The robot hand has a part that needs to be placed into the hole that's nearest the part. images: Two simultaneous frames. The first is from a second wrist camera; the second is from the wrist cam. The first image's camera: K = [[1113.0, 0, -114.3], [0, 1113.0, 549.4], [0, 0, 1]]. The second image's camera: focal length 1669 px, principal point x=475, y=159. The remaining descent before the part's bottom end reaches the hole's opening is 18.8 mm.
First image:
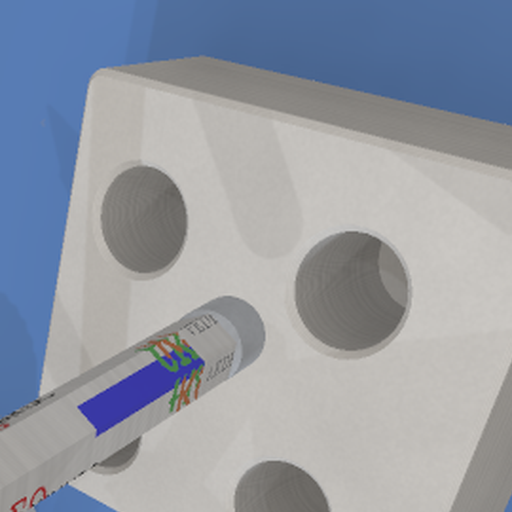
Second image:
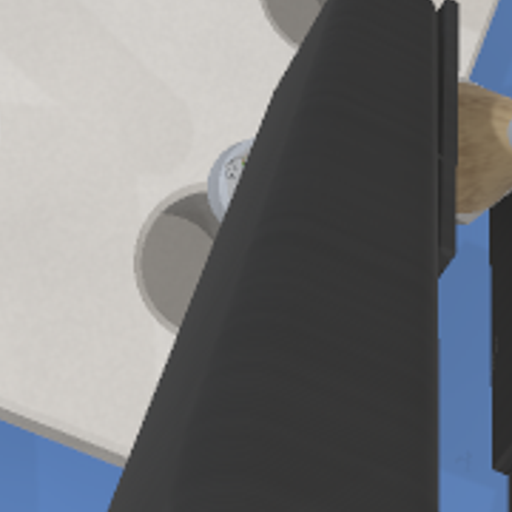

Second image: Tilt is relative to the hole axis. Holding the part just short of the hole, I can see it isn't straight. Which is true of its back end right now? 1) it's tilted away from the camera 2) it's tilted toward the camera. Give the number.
2
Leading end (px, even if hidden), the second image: x=254, y=189
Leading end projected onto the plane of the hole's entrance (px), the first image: x=304, y=304
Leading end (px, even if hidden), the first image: x=233, y=331
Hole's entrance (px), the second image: x=216, y=263
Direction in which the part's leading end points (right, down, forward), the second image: [-0.33, 0.06, 0.94]
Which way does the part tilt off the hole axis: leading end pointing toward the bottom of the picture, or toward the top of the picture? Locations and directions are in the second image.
Up
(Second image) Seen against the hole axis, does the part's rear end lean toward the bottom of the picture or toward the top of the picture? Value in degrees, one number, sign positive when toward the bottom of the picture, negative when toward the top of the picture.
3
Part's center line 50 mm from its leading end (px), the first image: x=16, y=461
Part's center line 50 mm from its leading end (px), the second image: x=384, y=163
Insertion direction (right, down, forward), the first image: [0.74, -0.33, 0.58]
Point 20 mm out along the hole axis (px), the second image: x=266, y=248
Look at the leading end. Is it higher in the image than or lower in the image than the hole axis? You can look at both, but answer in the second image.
Higher
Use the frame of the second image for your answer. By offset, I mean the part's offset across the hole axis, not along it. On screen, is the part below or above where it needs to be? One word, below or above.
above
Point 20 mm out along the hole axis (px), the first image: x=269, y=322
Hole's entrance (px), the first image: x=345, y=293
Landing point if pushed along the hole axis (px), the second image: x=207, y=207
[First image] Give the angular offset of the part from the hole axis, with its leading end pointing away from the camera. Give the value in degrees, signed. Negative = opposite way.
3
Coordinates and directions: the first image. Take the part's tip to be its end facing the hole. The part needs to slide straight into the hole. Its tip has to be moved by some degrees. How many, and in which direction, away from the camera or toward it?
3 degrees, toward the camera.
